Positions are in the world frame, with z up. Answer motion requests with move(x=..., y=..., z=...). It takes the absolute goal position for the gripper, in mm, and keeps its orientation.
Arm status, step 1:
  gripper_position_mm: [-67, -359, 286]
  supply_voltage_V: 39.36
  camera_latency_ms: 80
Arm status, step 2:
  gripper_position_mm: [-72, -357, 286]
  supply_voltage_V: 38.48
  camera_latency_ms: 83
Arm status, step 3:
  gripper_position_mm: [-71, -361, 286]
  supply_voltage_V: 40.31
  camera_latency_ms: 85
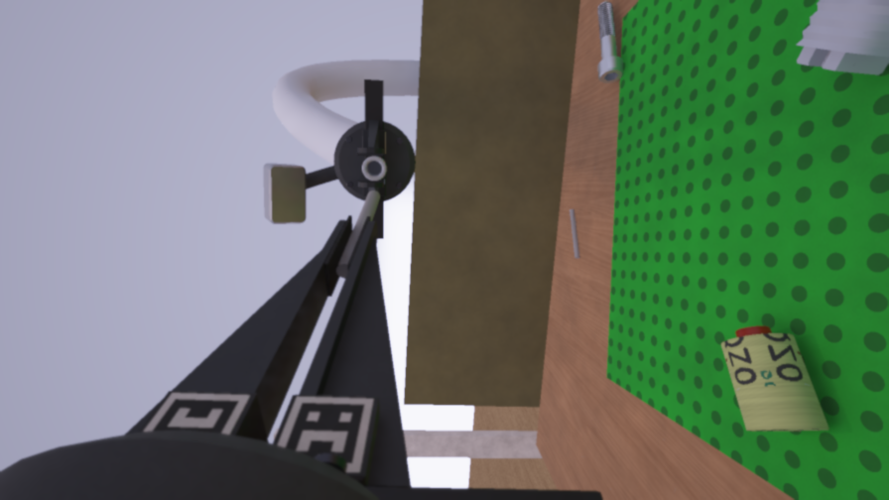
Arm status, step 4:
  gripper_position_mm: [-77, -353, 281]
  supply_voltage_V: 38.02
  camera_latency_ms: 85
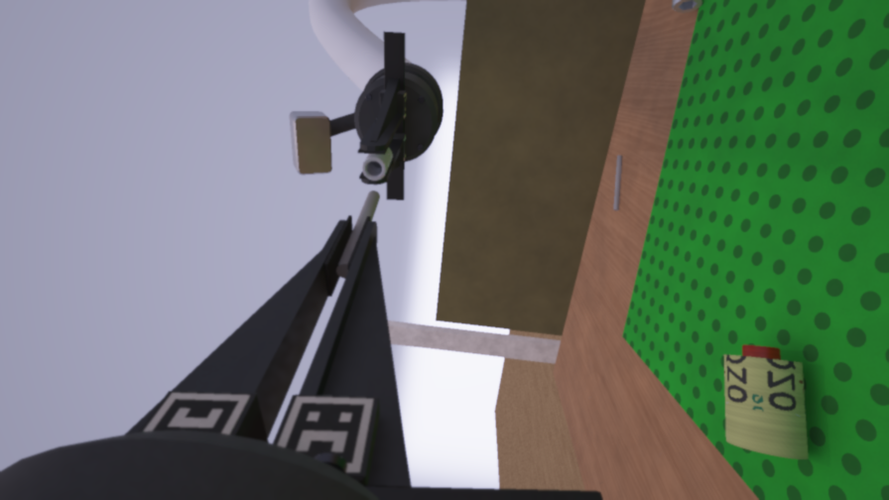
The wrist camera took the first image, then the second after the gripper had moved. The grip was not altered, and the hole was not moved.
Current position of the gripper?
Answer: [-77, -353, 281]
